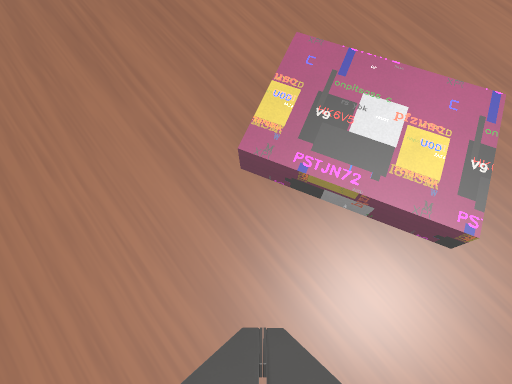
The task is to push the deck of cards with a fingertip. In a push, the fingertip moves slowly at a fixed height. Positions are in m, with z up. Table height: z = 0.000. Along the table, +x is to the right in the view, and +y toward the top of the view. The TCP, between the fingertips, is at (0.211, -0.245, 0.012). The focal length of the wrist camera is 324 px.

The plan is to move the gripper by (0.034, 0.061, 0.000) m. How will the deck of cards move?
It slides along with almost no turn.

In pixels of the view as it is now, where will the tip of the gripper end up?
(351, 159)

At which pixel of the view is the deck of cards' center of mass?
(368, 132)

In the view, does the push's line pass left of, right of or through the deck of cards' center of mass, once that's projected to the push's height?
Through it

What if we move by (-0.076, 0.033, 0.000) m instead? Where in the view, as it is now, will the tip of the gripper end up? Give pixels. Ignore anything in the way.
(48, 233)

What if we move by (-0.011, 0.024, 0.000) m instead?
(230, 257)
